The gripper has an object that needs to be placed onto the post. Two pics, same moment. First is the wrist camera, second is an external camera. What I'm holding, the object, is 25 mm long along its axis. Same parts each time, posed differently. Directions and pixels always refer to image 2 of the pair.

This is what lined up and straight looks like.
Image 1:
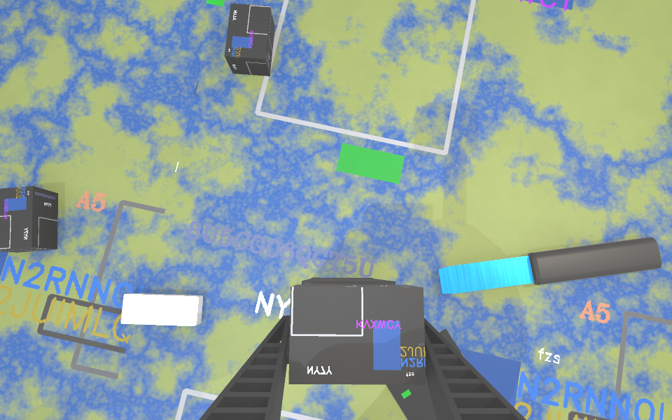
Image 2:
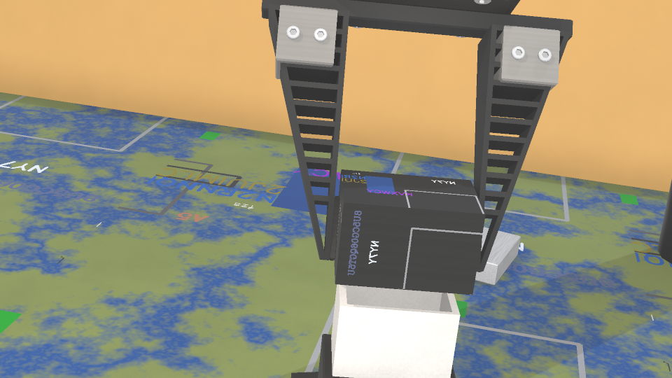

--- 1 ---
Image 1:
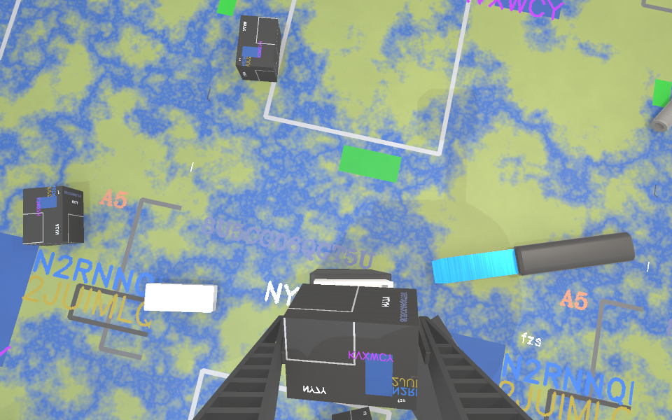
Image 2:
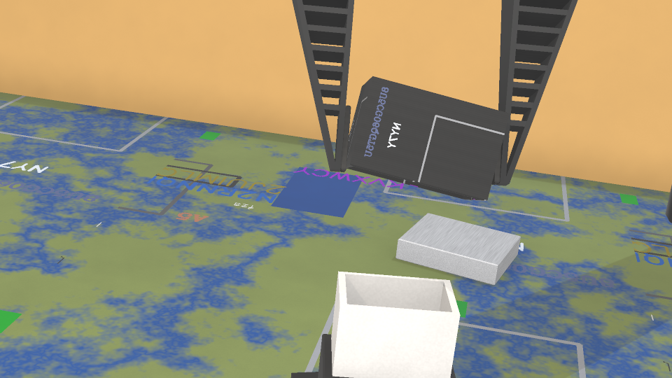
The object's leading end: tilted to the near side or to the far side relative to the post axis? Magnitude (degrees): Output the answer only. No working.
near side, 22 deg
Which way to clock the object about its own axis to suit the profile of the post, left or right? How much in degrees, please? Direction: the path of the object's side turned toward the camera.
0 deg
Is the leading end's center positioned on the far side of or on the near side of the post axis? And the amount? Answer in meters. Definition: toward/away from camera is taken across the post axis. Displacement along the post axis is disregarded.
far side, 0.001 m
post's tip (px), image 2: [397, 292]
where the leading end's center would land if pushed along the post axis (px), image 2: [396, 291]
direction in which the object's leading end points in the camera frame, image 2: [-0.25, 0.97, -0.02]

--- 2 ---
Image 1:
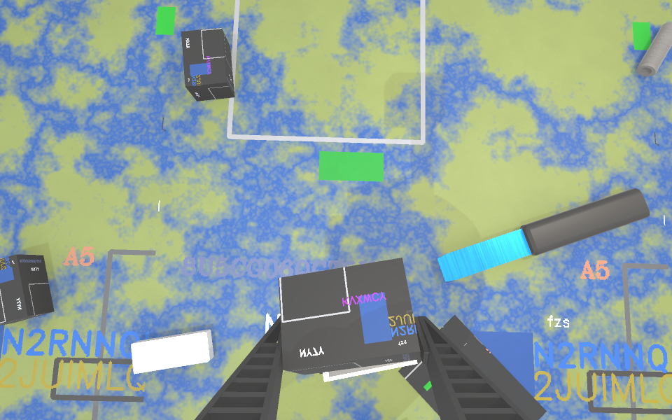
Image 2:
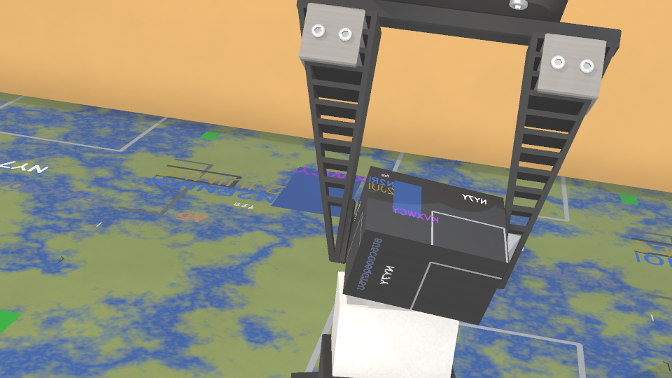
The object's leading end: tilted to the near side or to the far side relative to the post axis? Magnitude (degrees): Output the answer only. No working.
far side, 18 deg
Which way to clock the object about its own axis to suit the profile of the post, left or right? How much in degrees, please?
right, 3 deg
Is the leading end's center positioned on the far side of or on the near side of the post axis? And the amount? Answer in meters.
near side, 0.007 m
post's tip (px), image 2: [397, 292]
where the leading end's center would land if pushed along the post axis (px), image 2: [407, 304]
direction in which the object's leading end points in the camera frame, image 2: [-0.23, 0.75, 0.62]

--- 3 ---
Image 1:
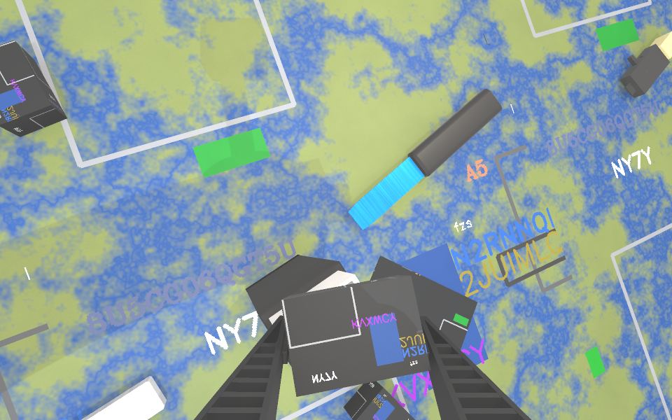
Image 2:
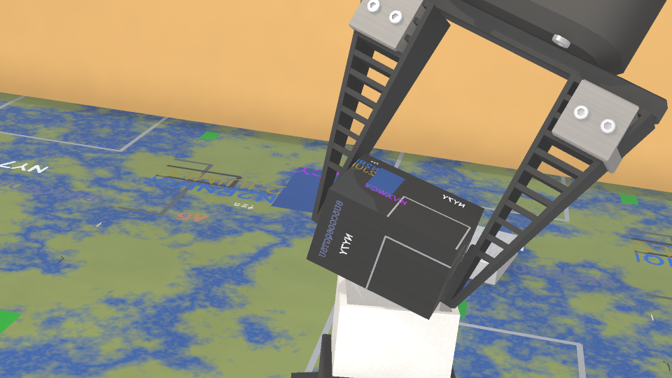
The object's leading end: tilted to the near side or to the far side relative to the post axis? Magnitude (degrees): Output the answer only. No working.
far side, 10 deg
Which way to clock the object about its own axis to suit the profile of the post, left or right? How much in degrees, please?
right, 23 deg
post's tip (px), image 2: [397, 292]
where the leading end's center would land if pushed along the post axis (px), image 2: [380, 290]
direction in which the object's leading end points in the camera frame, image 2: [-0.27, 0.82, 0.51]

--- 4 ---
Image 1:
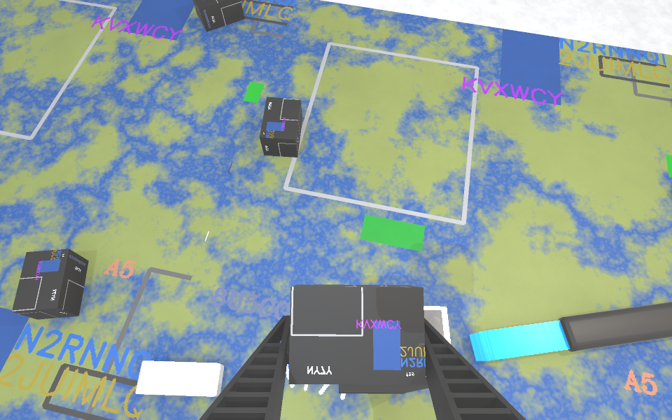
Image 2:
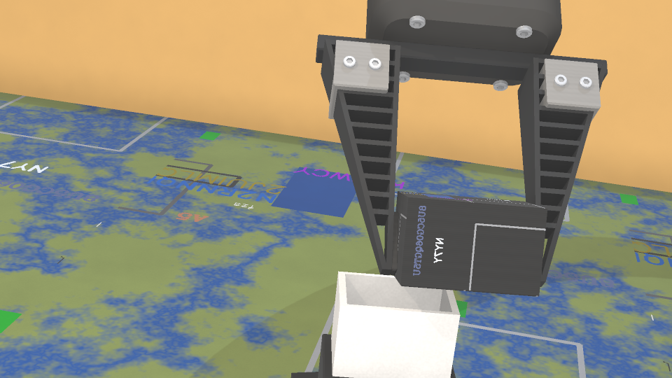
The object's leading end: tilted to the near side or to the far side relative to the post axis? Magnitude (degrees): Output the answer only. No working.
near side, 17 deg
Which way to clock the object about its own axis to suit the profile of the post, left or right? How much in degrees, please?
0 deg
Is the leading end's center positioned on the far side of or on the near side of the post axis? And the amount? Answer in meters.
near side, 0.001 m
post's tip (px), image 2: [397, 292]
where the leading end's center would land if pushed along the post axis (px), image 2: [458, 302]
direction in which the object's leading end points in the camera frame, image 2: [-0.08, 0.99, 0.06]
